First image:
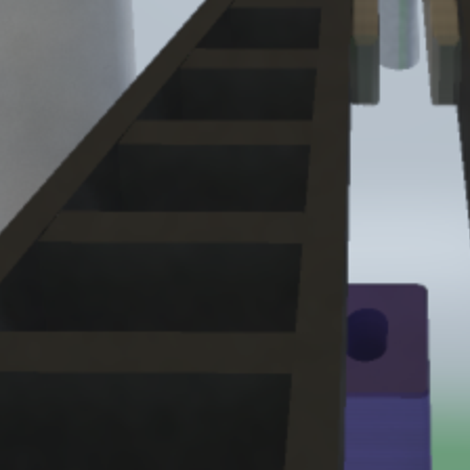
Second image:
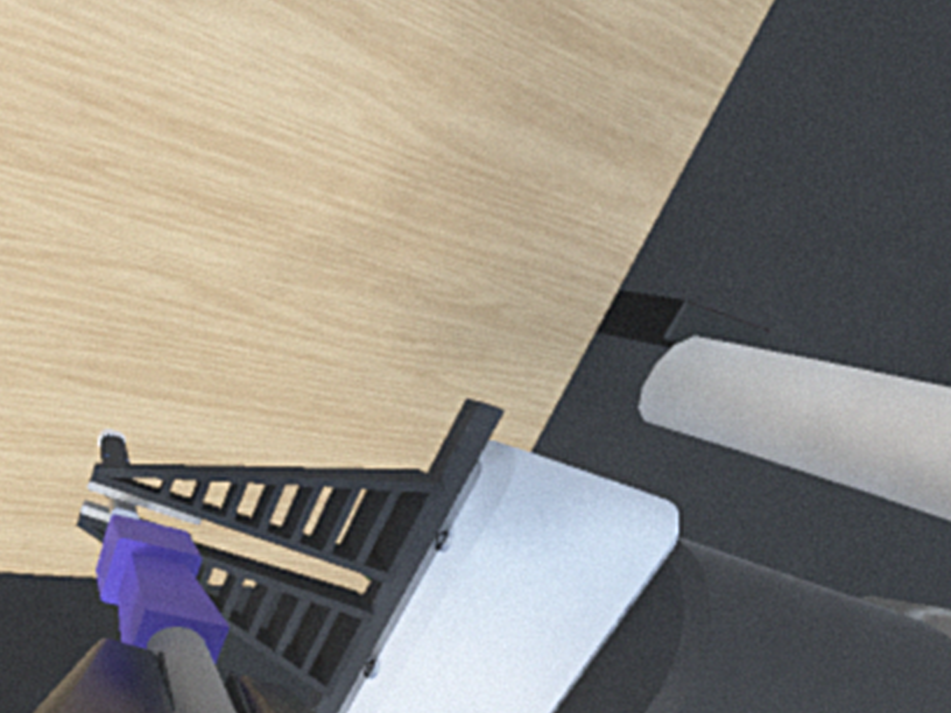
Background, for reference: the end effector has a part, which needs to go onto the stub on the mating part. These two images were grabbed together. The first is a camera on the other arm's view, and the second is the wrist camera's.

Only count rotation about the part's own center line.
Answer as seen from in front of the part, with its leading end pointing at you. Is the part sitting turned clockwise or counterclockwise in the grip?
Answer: clockwise

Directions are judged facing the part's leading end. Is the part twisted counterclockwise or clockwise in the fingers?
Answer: clockwise
